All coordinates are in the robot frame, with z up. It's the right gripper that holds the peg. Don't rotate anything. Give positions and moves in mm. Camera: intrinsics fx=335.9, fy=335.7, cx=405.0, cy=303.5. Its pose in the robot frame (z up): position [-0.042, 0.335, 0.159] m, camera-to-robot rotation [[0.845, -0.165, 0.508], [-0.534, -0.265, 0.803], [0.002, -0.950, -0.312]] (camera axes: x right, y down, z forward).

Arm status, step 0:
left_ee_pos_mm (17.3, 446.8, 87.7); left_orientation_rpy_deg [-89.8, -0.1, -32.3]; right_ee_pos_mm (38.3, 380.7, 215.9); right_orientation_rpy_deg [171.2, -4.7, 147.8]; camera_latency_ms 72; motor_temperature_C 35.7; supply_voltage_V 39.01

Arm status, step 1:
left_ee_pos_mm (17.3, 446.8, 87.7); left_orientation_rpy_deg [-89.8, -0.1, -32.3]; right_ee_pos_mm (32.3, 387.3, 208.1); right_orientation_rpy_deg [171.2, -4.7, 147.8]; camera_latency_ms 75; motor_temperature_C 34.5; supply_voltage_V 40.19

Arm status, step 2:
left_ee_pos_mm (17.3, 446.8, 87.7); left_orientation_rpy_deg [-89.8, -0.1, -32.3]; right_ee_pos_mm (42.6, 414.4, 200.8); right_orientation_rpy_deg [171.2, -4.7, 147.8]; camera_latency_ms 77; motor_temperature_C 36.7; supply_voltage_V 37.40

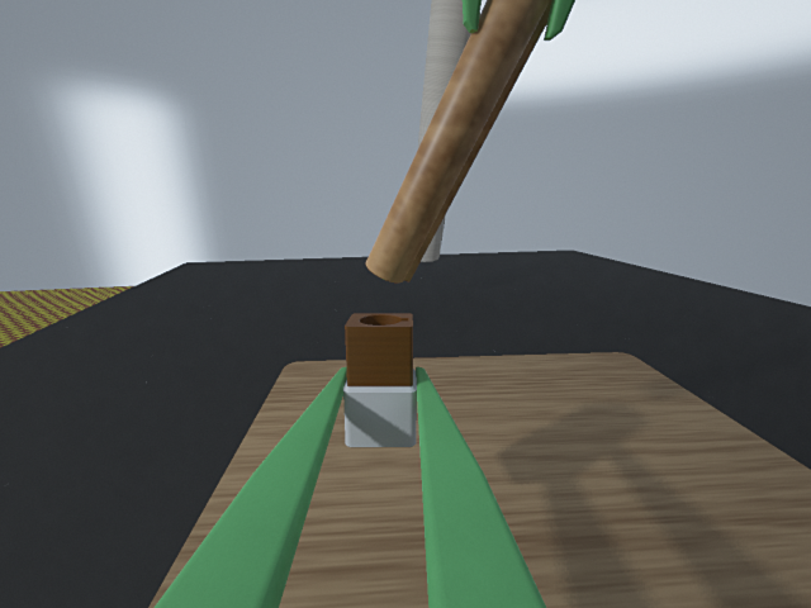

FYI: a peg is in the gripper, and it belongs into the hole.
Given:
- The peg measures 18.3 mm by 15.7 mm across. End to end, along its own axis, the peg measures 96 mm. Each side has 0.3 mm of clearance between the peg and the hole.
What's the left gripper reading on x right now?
17.3
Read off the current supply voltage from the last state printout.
37.40 V
